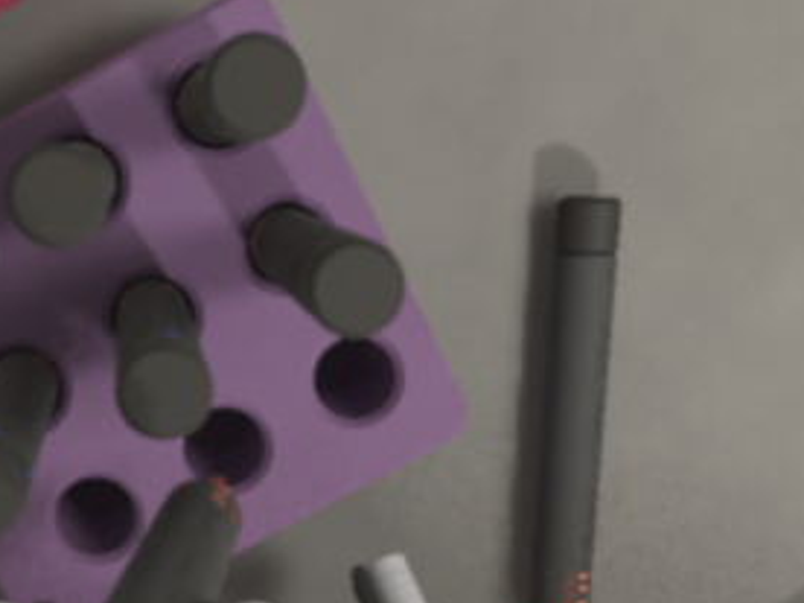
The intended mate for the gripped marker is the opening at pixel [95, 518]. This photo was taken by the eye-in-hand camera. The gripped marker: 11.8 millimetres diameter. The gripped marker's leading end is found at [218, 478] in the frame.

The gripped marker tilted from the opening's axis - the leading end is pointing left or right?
right

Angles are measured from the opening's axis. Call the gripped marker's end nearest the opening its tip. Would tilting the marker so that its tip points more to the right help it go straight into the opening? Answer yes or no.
no

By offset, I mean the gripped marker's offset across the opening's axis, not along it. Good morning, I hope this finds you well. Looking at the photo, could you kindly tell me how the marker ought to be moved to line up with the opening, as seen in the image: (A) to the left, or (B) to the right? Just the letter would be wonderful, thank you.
A

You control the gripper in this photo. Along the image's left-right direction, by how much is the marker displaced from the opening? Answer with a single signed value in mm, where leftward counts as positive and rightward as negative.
-20.4 mm

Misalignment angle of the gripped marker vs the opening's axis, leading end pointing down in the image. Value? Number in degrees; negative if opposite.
0

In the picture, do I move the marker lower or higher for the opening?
Move it lower in the picture.

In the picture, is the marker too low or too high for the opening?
It's too high in the picture.

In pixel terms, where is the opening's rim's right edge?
[136, 517]

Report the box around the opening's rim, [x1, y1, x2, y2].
[54, 478, 136, 557]

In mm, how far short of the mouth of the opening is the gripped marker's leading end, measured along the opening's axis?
Unclear from nearly end-on: about 10 to 35 mm. A look from the side would help.

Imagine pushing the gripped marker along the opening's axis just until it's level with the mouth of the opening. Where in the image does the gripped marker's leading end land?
[212, 454]
